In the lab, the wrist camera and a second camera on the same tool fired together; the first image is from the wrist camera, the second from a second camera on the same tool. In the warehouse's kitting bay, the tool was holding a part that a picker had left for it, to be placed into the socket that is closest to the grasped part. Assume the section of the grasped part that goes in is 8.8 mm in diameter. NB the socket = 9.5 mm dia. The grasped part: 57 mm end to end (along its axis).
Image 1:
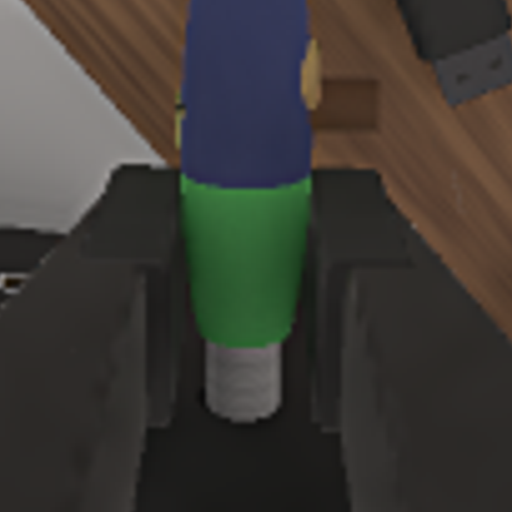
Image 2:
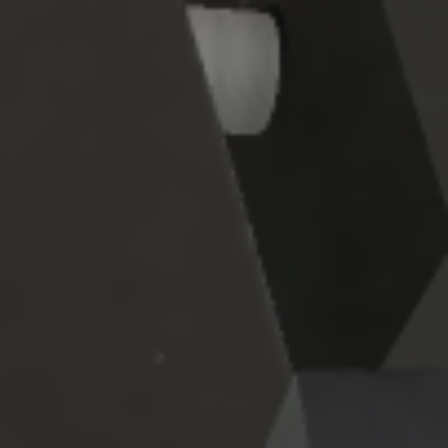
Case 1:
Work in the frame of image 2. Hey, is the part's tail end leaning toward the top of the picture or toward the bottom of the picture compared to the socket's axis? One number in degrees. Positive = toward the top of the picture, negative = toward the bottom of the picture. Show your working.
Tip at [263, 74]
10 mm back along its center line: [126, 63]
If it were straight, that would be at [130, 51]
The difference has a component of 11.7 px toward the bottom of the picture
At about 14.2 px/mm, that's 11.7 / 14.2 = 0.8 mm
Its tail end leans asin(0.8 / 10) = 5° that way, so its tip points toward the top of the picture
=> -5
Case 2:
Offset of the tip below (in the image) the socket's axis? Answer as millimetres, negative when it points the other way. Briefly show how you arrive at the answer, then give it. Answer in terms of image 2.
Tip at [263, 74], socket at [262, 67]
Gap along the axis ≈ 0.6 mm
Pushed straight in, it lands at [271, 75]
Its miss has a component of 6.5 px toward the bottom of the picture
Scale that way ≈ 13.82 px/mm
Offset = 6.5 / 13.82 = 0.5 mm
=> 0.5
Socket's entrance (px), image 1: [234, 399]
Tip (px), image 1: [243, 404]
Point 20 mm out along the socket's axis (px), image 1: [252, 256]
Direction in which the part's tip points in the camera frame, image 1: [-0.01, 0.96, 0.29]
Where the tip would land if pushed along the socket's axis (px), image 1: [242, 408]
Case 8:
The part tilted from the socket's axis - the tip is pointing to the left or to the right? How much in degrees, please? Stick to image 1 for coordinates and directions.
Right, 6°
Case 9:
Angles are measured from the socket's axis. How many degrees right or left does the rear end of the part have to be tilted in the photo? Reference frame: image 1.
6° right.
